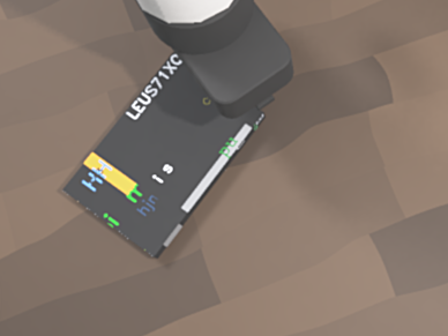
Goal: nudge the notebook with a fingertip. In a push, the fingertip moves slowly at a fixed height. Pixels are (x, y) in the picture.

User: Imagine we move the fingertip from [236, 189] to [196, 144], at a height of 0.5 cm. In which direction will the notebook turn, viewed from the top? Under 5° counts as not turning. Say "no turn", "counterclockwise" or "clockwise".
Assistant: counterclockwise
